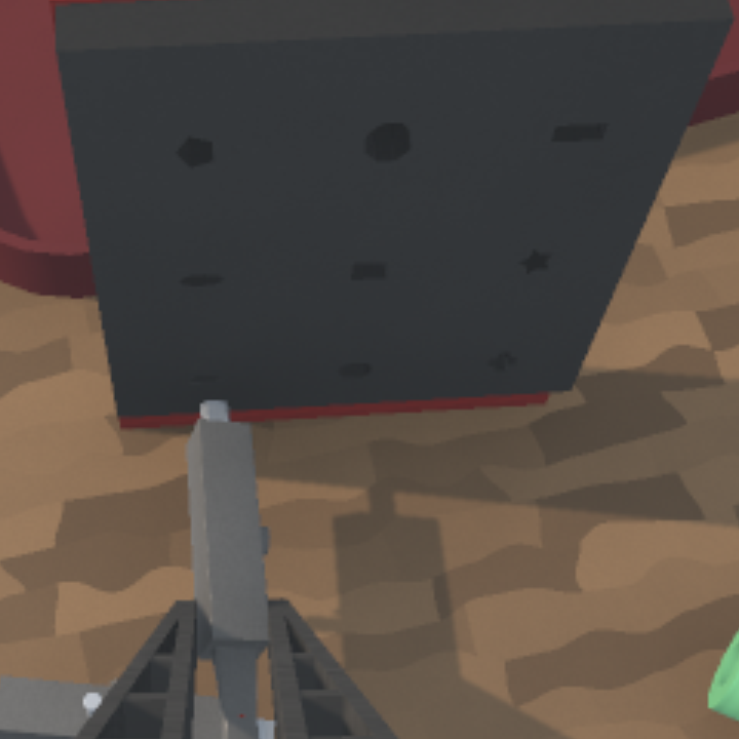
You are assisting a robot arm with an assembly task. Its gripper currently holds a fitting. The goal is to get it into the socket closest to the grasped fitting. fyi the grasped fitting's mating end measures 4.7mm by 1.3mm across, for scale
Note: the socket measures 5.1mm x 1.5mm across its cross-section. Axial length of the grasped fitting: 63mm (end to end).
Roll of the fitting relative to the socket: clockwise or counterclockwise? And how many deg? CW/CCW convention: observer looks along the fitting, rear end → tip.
Unclear from this view: probably between 47° clockwise and 8° clockwise. I'd look again from closer, or from another side.

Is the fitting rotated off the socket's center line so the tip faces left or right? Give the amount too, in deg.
0°

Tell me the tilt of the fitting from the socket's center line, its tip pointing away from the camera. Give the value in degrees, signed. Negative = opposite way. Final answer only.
-1

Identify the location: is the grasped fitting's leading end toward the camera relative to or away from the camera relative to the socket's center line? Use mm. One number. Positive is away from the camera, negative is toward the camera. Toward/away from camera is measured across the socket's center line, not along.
3.4

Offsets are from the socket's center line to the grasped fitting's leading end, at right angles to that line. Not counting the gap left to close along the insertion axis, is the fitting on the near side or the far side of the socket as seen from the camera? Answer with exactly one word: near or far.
far

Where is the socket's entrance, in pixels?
[206, 379]

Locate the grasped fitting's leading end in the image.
[215, 402]

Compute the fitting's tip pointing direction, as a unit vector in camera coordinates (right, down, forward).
[-0.07, -0.92, 0.39]

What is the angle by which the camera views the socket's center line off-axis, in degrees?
54°

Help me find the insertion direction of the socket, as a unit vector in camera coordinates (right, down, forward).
[-0.07, -0.91, 0.40]

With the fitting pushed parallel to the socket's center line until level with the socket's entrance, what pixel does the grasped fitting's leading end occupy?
[214, 391]

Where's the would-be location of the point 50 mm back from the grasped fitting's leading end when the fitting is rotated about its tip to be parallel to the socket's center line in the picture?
[238, 703]

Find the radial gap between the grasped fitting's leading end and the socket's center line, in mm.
3.6 mm
